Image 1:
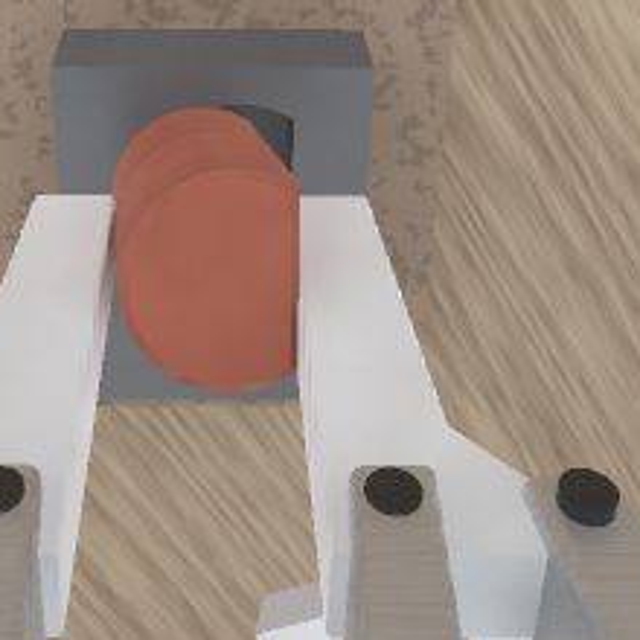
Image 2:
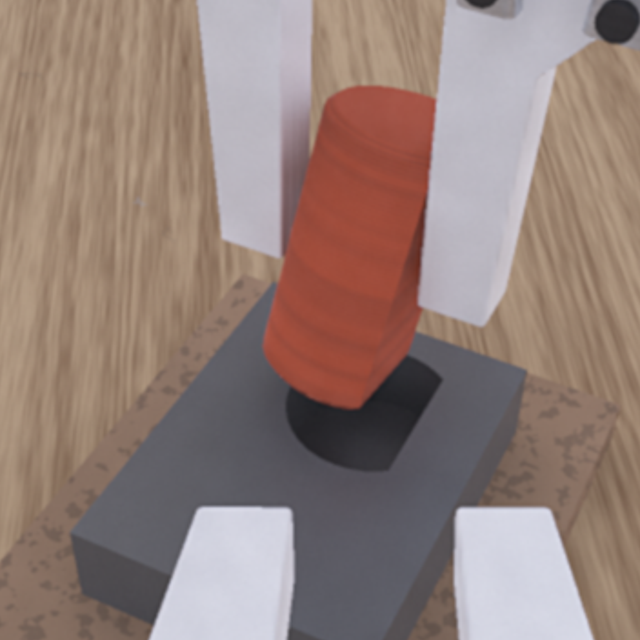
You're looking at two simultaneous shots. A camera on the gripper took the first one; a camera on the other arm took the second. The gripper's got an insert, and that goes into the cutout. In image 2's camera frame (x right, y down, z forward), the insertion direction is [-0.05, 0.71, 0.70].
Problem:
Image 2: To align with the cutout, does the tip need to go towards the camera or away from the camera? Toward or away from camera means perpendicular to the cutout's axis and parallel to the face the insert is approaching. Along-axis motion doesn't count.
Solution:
Towards
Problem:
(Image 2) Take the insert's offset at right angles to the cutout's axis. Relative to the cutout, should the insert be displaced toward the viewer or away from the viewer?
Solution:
Toward the viewer
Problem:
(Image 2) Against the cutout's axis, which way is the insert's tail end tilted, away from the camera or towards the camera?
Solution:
Away
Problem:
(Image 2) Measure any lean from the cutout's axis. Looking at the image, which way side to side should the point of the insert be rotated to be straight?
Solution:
Right
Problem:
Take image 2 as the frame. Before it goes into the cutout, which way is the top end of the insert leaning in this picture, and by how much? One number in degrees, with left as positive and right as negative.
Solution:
-12°
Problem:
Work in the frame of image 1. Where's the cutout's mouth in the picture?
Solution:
[239, 183]
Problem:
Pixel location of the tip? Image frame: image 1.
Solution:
[199, 191]
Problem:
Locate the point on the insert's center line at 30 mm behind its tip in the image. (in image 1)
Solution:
[224, 256]
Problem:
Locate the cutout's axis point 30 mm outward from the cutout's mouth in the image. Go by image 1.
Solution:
[245, 312]
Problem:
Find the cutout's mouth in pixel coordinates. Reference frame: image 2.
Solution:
[370, 406]
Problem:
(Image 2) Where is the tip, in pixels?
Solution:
[341, 366]
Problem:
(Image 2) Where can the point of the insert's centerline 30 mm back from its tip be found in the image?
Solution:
[395, 185]
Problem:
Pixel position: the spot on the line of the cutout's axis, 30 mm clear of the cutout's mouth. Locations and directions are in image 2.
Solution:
[380, 250]
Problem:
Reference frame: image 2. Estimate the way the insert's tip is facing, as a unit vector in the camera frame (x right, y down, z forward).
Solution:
[-0.26, 0.82, 0.51]
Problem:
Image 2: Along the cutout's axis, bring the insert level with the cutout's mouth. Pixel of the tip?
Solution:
[340, 387]
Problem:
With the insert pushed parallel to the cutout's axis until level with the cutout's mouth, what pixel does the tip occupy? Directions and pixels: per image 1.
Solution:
[199, 175]
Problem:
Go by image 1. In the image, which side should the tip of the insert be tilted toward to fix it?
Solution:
Right
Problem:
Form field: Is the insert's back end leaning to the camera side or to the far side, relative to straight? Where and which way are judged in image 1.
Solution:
The back end leans 16° to the camera side.
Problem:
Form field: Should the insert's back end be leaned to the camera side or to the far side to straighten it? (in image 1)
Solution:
The back end should be leaned 16° to the far side.
